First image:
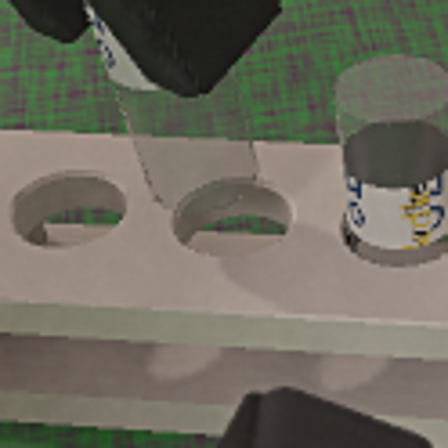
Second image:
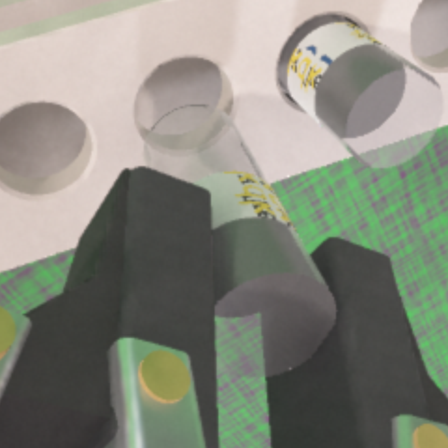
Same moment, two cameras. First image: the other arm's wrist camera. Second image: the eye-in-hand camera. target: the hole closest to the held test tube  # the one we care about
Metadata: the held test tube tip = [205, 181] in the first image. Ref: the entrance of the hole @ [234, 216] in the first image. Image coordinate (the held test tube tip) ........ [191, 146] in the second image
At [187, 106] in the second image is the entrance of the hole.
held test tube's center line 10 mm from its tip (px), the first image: [186, 120]
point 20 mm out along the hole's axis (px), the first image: [211, 94]
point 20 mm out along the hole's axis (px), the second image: [228, 165]
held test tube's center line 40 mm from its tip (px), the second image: [269, 327]
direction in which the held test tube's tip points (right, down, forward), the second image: [-0.20, -0.55, 0.81]
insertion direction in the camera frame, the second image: [-0.28, -0.51, 0.81]
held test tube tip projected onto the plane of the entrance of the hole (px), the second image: [177, 124]
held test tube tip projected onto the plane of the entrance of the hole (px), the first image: [214, 226]
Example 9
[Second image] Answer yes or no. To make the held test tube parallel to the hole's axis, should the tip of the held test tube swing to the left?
yes
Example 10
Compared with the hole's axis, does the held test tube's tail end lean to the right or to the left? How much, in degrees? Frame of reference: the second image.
left, 5 degrees
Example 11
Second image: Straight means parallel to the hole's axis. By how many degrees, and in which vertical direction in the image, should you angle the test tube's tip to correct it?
2° down
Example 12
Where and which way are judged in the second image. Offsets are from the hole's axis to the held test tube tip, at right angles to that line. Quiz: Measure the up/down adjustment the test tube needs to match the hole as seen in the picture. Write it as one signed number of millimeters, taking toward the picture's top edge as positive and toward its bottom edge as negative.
+2.9 mm
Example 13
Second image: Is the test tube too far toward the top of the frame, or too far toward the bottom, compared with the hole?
Too far toward the bottom
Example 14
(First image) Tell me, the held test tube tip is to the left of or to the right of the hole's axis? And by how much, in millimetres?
left, 2.9 mm
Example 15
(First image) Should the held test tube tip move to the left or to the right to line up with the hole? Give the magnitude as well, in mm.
right, 2.9 mm
